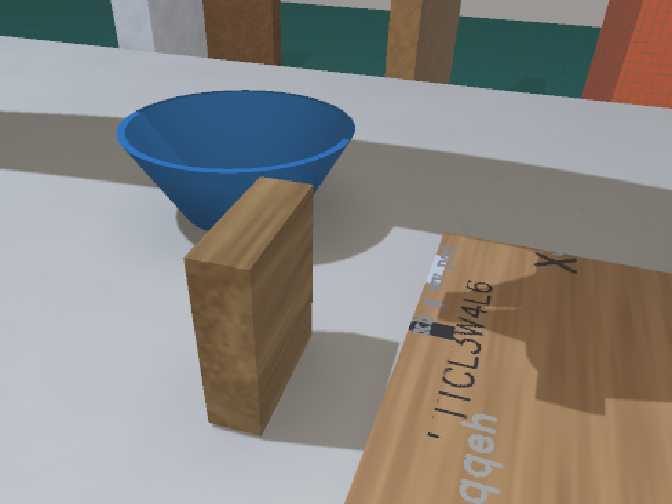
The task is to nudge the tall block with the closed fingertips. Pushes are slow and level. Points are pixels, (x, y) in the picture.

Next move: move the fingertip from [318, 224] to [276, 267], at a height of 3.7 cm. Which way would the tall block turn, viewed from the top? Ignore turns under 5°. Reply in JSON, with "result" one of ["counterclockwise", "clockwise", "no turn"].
{"result": "no turn"}
